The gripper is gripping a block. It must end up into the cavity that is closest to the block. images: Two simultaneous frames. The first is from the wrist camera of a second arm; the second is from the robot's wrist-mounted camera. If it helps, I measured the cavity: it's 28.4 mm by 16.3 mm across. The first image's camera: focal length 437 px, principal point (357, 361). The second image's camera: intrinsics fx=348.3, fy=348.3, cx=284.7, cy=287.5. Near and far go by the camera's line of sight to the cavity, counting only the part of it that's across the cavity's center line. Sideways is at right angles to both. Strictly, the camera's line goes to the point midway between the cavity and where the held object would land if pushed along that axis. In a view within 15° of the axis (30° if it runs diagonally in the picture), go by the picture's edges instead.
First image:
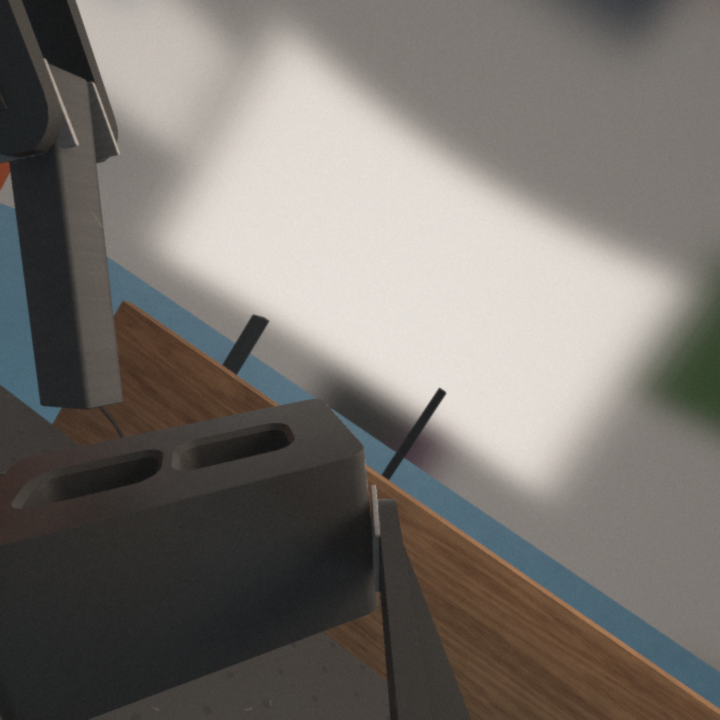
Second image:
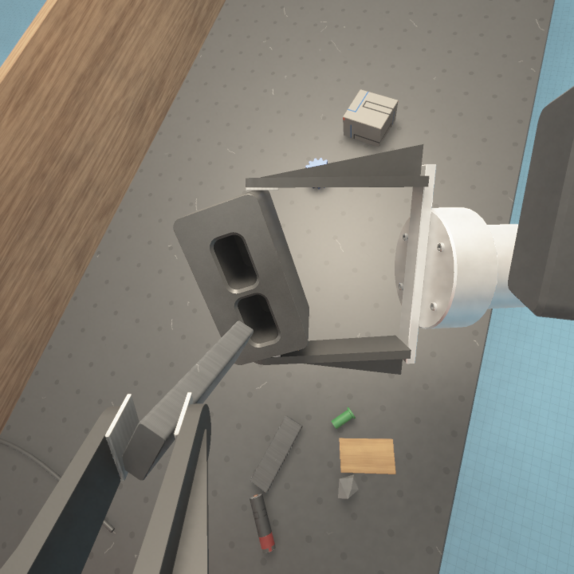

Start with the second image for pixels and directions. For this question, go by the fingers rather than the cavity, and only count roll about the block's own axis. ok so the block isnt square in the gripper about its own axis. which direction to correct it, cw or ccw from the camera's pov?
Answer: ccw
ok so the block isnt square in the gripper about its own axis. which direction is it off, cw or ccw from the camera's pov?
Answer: cw
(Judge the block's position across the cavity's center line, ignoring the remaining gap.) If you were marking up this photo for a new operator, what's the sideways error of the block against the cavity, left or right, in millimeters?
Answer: Left, 6 mm
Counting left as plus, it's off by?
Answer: 6 mm
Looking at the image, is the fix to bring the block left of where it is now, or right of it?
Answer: The fix is to bring it right.
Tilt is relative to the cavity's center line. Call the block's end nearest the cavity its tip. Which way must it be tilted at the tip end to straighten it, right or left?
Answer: left
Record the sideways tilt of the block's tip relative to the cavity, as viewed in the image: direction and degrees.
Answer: Right, 9.9°
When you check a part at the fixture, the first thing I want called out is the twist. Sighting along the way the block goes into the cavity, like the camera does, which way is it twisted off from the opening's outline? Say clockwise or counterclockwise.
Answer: clockwise
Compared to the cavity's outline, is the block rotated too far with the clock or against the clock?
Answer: with
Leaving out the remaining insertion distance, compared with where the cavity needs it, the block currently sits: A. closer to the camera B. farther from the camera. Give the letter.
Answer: B
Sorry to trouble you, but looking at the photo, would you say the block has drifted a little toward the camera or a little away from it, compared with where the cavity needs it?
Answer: away
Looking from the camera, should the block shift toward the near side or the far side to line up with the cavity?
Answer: Near side
